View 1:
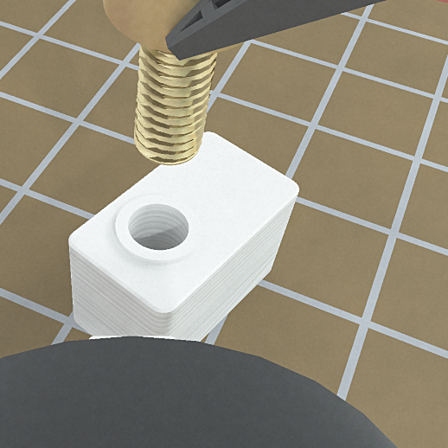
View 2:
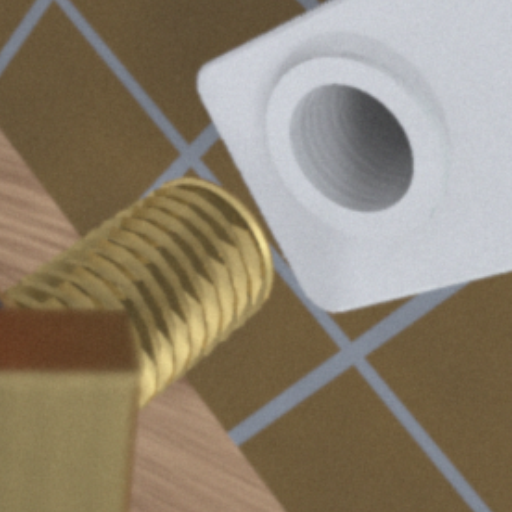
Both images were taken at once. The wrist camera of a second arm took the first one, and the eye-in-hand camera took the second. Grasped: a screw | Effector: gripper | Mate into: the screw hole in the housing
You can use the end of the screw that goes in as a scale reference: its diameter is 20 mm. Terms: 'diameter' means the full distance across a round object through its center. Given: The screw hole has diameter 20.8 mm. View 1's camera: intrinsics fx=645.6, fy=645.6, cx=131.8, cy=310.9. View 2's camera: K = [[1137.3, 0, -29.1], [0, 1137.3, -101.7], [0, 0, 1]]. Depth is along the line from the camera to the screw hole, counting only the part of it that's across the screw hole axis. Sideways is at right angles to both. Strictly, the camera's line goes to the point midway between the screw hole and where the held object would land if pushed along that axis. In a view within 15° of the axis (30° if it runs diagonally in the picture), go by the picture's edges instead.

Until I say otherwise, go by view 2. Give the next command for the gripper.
It's lined up and straight, so slide it straight in.
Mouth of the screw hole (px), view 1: [158, 226]
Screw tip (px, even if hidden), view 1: [167, 142]
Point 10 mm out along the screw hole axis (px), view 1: [160, 206]
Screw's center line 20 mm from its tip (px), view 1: [174, 86]
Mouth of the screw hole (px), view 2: [349, 148]
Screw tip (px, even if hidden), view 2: [213, 243]
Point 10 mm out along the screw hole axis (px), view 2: [316, 171]
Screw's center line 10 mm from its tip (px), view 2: [168, 277]
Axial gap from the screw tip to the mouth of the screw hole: 0.0368 m
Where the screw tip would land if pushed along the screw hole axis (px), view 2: [348, 148]
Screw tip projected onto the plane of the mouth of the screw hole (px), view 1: [158, 226]
